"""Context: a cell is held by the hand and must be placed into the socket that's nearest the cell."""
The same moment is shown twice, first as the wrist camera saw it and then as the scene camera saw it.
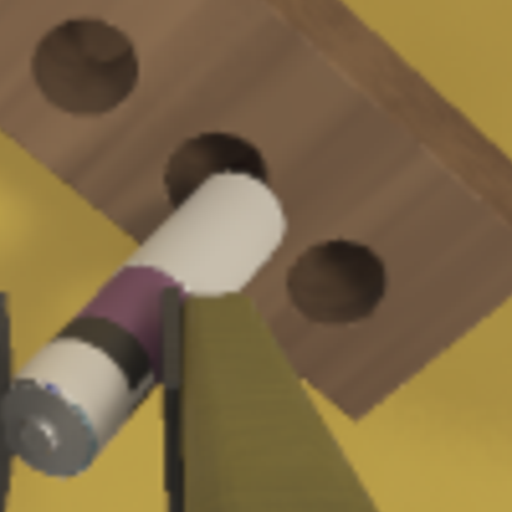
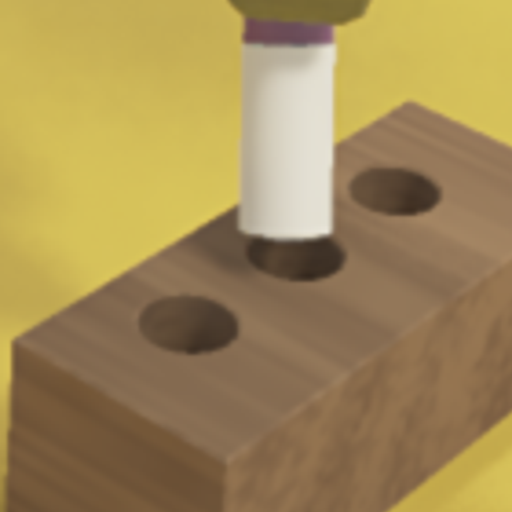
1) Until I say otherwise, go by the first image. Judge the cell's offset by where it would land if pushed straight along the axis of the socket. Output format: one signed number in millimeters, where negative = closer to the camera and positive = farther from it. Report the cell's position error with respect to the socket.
2.1
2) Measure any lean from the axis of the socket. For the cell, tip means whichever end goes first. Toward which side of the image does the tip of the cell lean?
Right
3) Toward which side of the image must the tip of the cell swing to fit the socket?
Left
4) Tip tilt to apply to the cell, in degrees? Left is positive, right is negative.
+25°
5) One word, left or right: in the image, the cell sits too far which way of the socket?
right
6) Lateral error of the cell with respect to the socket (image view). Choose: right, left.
Right
